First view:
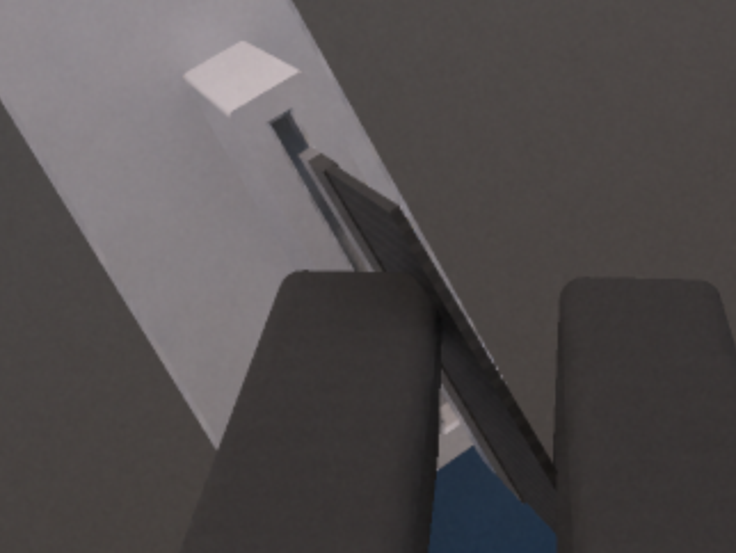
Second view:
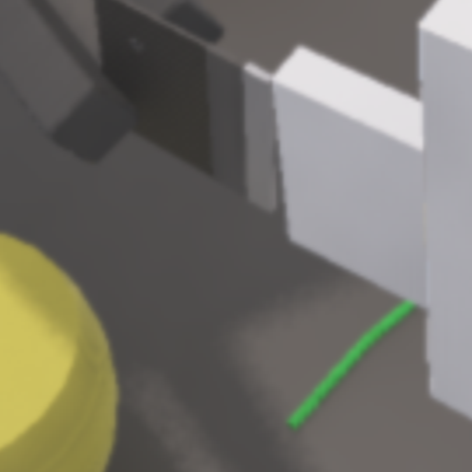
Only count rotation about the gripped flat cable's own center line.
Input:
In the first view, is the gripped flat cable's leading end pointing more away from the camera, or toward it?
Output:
Away

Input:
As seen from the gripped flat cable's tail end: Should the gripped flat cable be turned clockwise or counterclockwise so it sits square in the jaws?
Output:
Clockwise
